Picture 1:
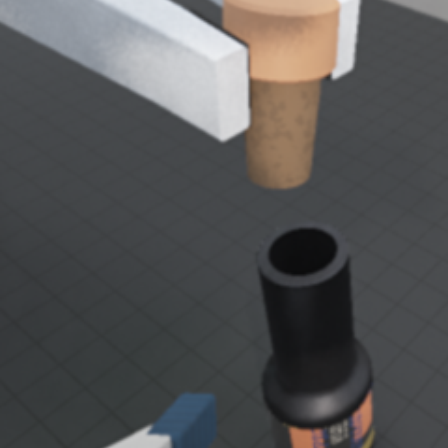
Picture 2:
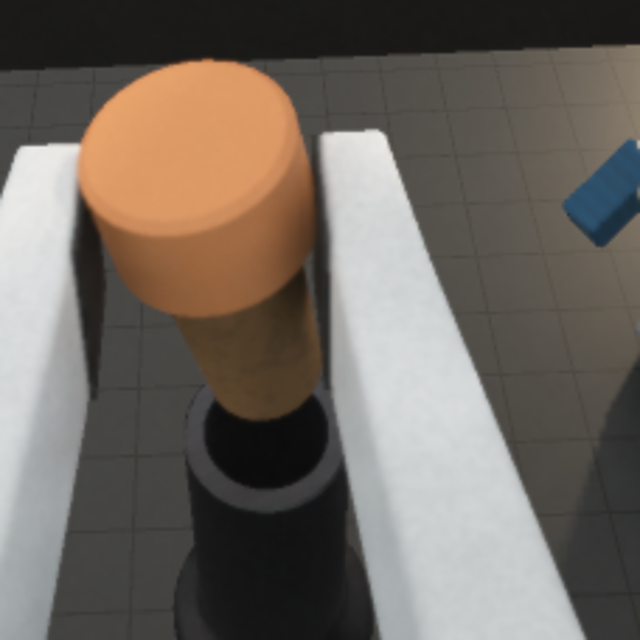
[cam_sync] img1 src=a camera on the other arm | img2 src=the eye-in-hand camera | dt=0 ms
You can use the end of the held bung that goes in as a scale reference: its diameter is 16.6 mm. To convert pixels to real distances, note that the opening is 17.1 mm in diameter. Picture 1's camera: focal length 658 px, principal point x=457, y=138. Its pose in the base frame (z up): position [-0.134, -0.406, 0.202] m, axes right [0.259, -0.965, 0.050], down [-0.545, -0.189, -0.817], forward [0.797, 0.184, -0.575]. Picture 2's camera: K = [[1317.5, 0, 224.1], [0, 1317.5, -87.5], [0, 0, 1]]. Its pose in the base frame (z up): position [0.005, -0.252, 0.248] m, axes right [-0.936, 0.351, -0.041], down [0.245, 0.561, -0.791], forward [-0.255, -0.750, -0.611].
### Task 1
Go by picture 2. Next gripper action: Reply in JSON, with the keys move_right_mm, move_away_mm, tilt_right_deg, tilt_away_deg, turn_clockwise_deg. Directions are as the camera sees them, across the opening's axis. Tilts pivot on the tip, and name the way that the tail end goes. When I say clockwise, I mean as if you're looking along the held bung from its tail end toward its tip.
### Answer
{"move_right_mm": -0.2, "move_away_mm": 5.0, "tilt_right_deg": 10, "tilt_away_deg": 1, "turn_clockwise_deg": 0}

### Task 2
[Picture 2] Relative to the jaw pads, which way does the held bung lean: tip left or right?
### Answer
right
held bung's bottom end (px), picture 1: x=279, y=172
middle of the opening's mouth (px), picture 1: x=303, y=250
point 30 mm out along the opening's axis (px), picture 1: x=291, y=154
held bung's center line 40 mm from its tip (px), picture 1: x=283, y=5
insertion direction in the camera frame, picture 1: [-0.05, 0.82, 0.57]
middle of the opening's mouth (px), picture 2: x=266, y=429
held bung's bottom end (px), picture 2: x=264, y=366
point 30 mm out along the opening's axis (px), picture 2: x=260, y=293
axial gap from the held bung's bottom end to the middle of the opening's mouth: 22.4 mm
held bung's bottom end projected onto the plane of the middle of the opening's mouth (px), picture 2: x=268, y=464
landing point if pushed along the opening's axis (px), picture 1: x=288, y=242
